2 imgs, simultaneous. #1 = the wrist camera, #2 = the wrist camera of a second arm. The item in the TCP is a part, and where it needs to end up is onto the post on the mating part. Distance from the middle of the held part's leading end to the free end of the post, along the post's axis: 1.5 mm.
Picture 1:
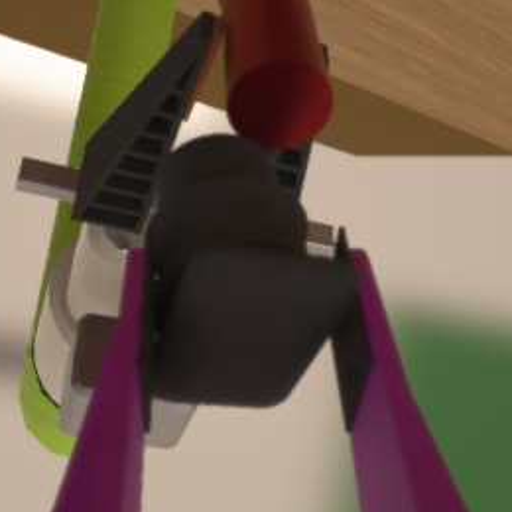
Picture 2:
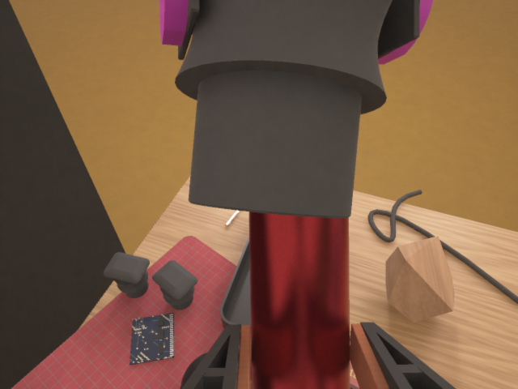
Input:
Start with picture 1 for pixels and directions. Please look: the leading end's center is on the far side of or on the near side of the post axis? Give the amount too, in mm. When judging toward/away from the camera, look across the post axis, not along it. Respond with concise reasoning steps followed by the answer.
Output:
Picture 1: leading end at (215, 179), post at (279, 107)
Picture 2: leading end at (269, 209), post at (298, 208)
Let g be the gap along the axis, d the offset away from picture 1's camera, and s the offset to the right in picture 1
s ≈ -14.7 mm
In picture 1 it looks 13.2 mm out along the axis: 0.58 g + 0.81 d + 0.07 s = 13.2
In picture 2 it looks -0.1 mm out along the axis: 1.0 g - 0.06 d + 0.04 s = -0.1
Solving: g = 1.5 mm, d = 16.5 mm
Answer: 16.5 mm to the far side

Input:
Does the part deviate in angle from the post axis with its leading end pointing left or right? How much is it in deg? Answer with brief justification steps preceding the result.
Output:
Leading end at (215, 179)
30 mm back along its center line: (235, 284)
If it were straight, that would be at (218, 285)
The difference has a component of 17.1 px right
At about 5.34 px/mm, that's 17.1 / 5.34 = 3.2 mm
Its rear end leans asin(3.2 / 30) = 6° that way, so its leading end points left
Answer: 6 degrees left

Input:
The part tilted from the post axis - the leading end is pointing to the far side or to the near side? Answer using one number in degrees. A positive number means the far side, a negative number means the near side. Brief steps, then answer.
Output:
If it were straight, the part would be seen about 41° from end-on
It's seen about 42° from end-on
Its rear end leans 42 - 41 = 1° to the far side, so its leading end points to the near side
Answer: -1
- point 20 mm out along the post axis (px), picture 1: (289, 171)
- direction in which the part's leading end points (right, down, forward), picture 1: [-0.11, -0.69, 0.71]
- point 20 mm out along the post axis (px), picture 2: (297, 116)
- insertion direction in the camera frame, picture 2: [0.01, 1.00, 0.03]
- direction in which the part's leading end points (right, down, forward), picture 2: [-0.09, 1.00, 0.01]
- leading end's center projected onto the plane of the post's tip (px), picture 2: (269, 218)
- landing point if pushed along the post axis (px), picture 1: (215, 175)
